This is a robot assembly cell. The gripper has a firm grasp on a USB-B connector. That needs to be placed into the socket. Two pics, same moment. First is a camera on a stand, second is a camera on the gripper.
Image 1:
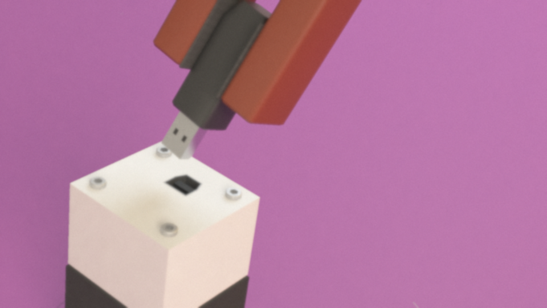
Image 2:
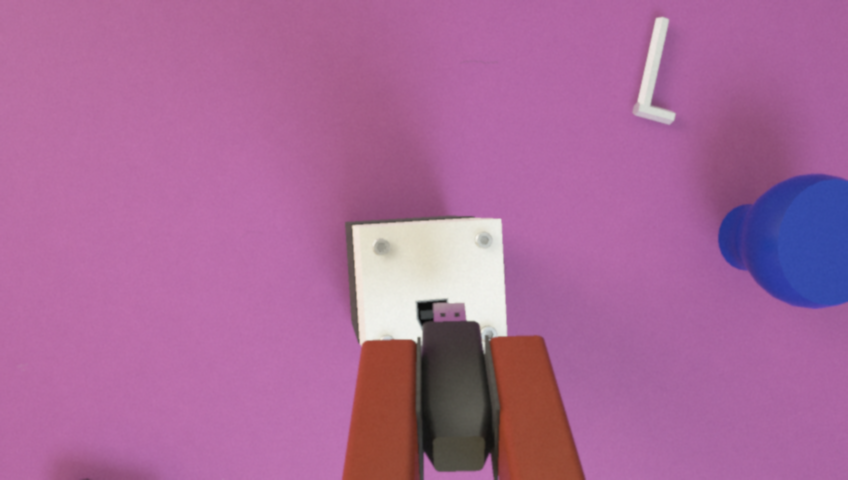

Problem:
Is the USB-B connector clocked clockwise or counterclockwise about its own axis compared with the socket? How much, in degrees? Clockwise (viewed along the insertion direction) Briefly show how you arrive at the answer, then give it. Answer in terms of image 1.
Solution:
Across its leading end, its midline runs from (168, 143) to (187, 160)
Matched to the socket, that would run from (168, 143) to (186, 159)
So it's rolled about 1° counterclockwise
So: Counterclockwise, 1 deg
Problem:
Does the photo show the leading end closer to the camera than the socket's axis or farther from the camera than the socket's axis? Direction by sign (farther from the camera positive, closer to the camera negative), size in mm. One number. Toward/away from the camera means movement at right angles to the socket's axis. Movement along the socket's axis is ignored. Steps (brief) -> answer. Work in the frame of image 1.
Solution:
Image 1: leading end at (177, 151), socket at (184, 184)
Image 2: leading end at (449, 314), socket at (432, 314)
Let g be the gap along the axis, d the offset away from image 1's camera, and s the offset to the right in image 1
s ≈ -2.9 mm
In image 1 it looks 9.0 mm out along the axis: 0.82 g + 0.57 d = 9.0
In image 2 it looks 3.2 mm out along the axis: 0.25 g + 0.97 d - 0.06 s = 3.2
Solving: g = 10.7 mm, d = 0.4 mm
So: +0.4
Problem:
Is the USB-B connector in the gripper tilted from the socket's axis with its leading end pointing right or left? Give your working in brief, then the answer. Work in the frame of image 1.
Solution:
Leading end at (177, 151)
30 mm back along its center line: (230, 63)
If it were straight, that would be at (186, 57)
The difference has a component of 44.4 px right
At about 3.68 px/mm, that's 44.4 / 3.68 = 12.1 mm
Its rear end leans asin(12.1 / 30) = 24° that way, so its leading end points left
So: Left
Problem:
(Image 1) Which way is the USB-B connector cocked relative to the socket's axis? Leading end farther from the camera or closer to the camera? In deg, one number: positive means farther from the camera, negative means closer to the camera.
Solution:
-11
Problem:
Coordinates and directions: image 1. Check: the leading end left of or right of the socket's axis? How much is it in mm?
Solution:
Left, 2.9 mm
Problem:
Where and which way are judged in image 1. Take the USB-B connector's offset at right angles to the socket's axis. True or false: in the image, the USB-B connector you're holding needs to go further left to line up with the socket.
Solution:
False
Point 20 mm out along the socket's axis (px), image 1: (190, 125)
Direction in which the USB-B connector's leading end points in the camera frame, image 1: [-0.51, 0.81, 0.28]
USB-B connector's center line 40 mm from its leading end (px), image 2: (456, 426)
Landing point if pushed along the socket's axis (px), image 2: (440, 307)
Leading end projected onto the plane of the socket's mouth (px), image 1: (174, 182)
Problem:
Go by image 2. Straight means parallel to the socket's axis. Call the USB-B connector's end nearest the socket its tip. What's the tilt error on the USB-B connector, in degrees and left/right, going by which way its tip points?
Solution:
9° right
